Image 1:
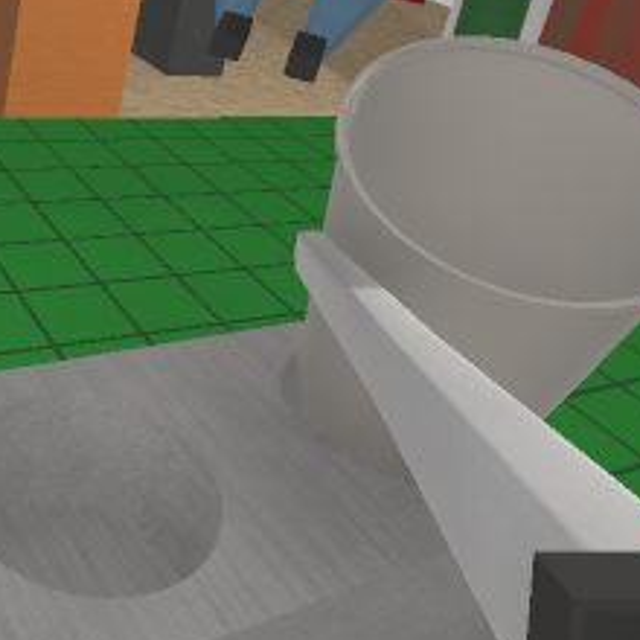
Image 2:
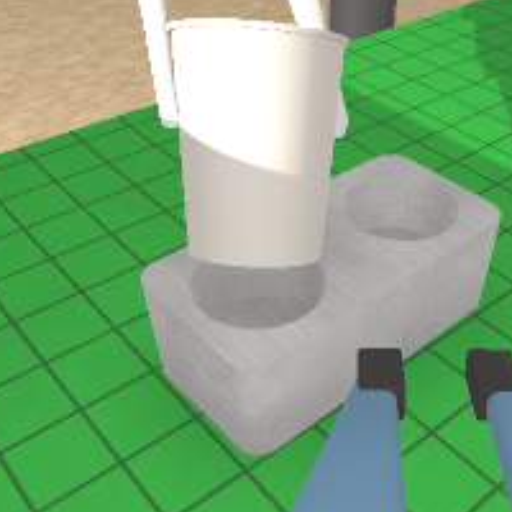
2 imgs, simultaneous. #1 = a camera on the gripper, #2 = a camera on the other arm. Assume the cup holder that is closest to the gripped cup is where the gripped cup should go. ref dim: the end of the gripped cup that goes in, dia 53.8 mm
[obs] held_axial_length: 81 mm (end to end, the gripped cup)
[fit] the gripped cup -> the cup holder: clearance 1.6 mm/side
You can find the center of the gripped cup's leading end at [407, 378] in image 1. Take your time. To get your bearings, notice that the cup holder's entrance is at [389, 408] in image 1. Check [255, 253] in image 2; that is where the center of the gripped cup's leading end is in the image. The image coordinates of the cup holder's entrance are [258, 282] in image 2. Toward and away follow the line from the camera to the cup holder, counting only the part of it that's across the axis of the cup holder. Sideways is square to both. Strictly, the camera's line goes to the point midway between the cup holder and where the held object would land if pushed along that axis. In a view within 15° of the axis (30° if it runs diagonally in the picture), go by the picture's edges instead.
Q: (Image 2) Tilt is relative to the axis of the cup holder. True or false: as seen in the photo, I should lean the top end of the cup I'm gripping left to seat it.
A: True

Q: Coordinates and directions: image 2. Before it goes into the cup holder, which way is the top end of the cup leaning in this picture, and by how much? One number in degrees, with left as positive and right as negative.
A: -6°

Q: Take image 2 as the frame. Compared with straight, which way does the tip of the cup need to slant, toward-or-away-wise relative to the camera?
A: Away from the camera

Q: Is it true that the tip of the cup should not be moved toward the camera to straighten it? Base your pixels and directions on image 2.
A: Yes

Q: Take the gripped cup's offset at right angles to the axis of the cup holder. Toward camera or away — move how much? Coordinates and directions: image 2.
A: 4.0 mm toward the camera.

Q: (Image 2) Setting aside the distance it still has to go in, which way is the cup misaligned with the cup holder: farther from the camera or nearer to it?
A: Farther
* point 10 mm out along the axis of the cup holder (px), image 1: [400, 376]
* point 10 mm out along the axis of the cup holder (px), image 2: [257, 263]
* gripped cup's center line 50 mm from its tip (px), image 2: [258, 124]
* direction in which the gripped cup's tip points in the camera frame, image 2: [-0.06, 0.94, 0.34]
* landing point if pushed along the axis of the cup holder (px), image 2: [257, 276]
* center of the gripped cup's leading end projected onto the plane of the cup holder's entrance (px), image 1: [393, 418]

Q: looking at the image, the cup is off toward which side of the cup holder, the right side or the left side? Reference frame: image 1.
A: the right side

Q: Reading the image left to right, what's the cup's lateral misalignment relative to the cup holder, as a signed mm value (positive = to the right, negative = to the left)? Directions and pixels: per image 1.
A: +1.7 mm
